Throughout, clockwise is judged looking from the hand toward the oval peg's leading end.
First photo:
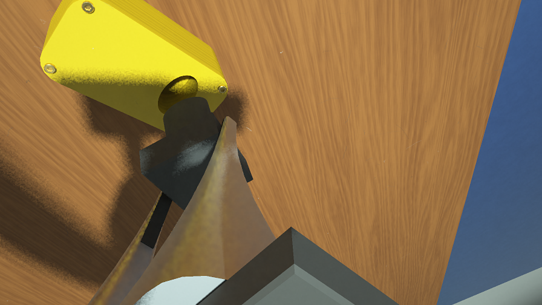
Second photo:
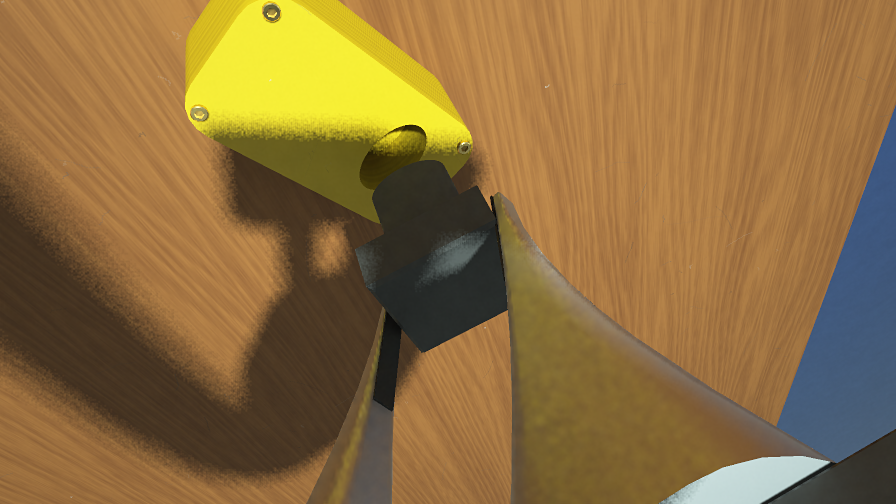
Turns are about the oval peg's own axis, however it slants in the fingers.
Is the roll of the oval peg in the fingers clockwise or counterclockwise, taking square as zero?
Clockwise
